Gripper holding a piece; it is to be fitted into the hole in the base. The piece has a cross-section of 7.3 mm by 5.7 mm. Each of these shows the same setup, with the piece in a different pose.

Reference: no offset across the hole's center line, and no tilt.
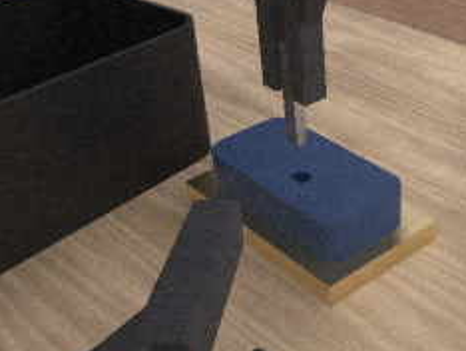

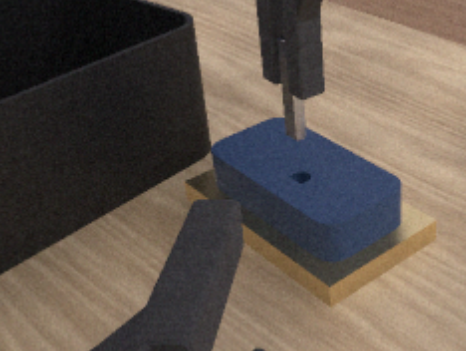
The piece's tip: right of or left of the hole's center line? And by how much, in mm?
Left, 0.1 mm

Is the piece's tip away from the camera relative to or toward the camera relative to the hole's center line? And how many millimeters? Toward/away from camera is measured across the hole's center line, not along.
Toward, 0.1 mm

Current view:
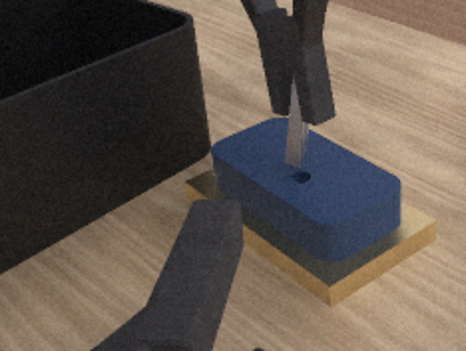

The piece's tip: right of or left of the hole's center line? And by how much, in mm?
Left, 1.4 mm

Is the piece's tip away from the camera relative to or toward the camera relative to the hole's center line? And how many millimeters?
Away, 4.6 mm

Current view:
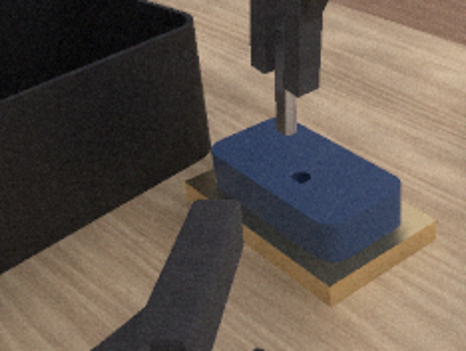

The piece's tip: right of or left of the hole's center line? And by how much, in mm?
Left, 3.5 mm

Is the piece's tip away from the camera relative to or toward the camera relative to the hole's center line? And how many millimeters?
Toward, 2.3 mm

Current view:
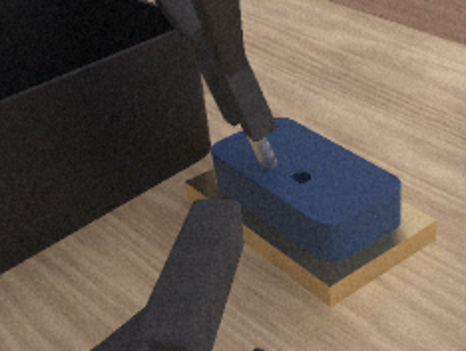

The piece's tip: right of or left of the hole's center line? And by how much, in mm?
Left, 10.8 mm

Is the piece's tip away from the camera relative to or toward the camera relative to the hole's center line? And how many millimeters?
Away, 7.3 mm

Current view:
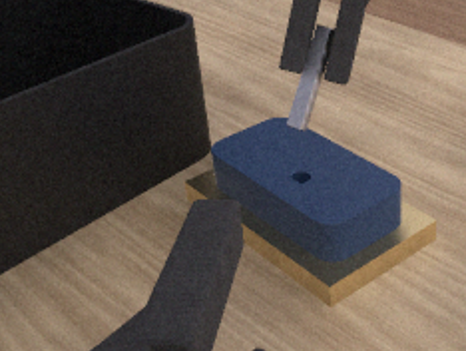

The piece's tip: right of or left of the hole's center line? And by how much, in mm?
Right, 0.1 mm

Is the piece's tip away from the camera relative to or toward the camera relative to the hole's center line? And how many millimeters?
Away, 1.4 mm

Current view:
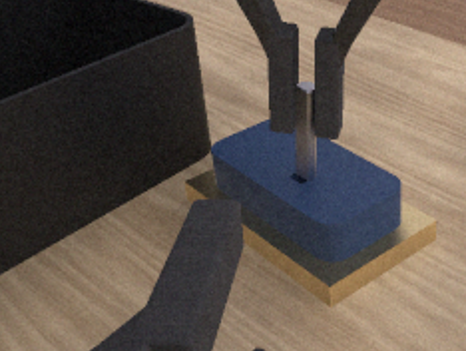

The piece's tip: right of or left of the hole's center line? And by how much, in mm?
Right, 2.4 mm

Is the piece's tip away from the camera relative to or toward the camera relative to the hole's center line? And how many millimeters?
Toward, 3.1 mm

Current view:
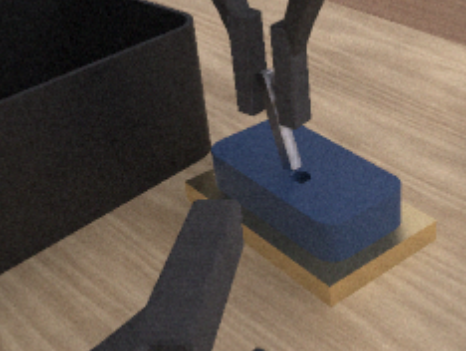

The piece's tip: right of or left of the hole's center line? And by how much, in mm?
Left, 2.2 mm

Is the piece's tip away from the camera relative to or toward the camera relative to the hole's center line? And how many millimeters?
Away, 2.7 mm
